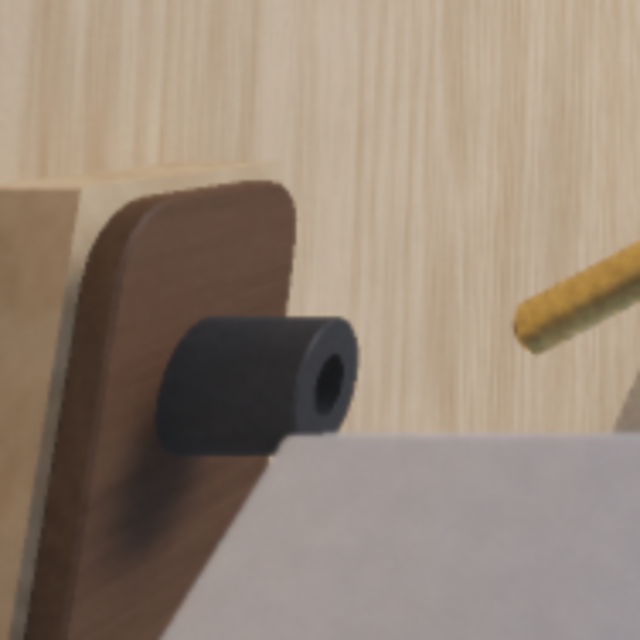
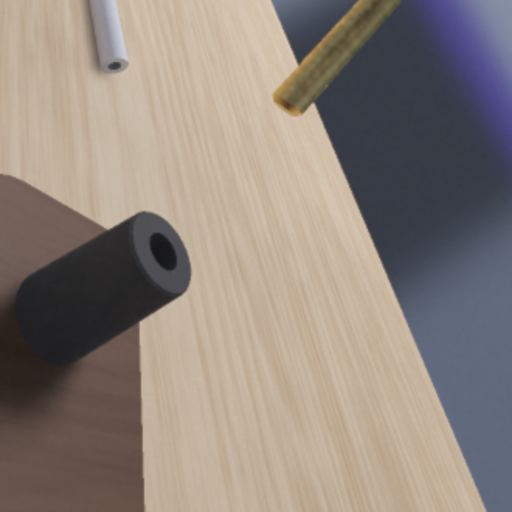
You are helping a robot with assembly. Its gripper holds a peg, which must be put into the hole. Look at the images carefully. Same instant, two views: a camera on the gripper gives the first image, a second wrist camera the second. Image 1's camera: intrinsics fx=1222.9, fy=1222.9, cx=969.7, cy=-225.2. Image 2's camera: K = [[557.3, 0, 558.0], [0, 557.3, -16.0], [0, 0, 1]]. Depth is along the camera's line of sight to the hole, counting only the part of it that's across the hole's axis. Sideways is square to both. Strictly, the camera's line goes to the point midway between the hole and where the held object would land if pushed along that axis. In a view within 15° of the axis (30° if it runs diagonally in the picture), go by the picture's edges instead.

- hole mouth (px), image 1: (329, 385)
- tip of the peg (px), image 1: (523, 332)
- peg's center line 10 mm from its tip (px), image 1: (598, 292)
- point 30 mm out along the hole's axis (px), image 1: (570, 385)
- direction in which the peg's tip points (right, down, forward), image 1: [-0.89, 0.46, -0.04]
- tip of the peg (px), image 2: (283, 109)
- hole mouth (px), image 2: (163, 251)
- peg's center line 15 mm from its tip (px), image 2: (340, 45)
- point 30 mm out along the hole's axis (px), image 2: (333, 149)
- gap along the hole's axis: 26.3 mm
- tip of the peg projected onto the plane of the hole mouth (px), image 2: (130, 195)
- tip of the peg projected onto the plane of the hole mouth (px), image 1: (303, 332)
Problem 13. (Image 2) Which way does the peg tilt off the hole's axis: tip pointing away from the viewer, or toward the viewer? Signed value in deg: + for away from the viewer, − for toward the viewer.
-17.3
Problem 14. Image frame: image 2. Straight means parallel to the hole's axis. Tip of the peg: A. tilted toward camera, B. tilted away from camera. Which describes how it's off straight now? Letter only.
A
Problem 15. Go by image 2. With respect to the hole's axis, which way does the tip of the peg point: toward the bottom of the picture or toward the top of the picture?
down
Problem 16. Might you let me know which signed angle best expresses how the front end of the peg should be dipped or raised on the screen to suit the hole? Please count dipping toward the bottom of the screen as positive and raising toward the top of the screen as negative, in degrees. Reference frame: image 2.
-21.6°
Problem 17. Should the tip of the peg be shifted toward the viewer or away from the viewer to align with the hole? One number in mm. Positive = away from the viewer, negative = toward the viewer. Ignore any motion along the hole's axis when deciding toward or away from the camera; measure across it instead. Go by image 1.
9.2
